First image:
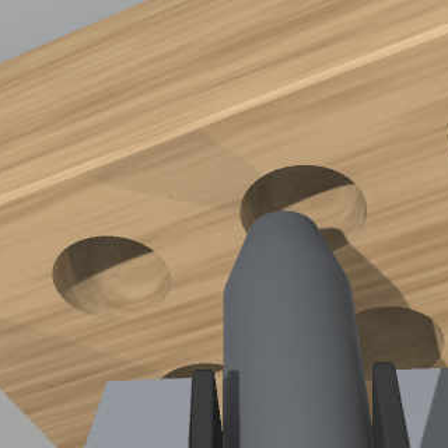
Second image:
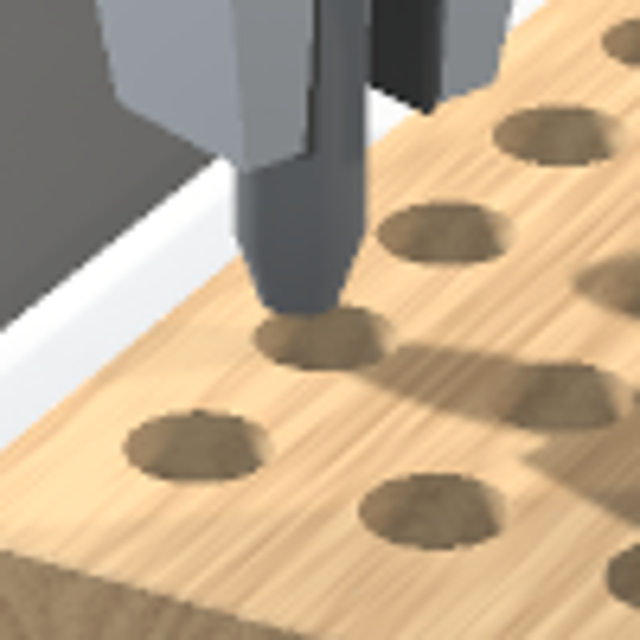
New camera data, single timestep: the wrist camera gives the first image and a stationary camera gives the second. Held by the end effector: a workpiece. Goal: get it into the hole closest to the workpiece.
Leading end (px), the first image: [283, 237]
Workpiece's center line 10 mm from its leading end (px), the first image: [289, 324]
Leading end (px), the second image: [299, 298]
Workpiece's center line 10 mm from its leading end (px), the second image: [300, 197]
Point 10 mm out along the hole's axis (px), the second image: [326, 237]
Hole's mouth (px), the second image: [326, 337]
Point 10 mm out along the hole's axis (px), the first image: [310, 293]
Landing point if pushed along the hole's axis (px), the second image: [299, 339]
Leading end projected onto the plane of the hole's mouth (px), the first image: [281, 205]
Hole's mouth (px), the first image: [303, 212]
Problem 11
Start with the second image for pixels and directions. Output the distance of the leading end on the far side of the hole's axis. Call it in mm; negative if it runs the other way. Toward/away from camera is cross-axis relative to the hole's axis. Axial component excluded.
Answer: -0.4
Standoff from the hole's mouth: 4.2 mm
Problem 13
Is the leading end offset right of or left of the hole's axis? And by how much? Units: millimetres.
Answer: 2.4 mm left
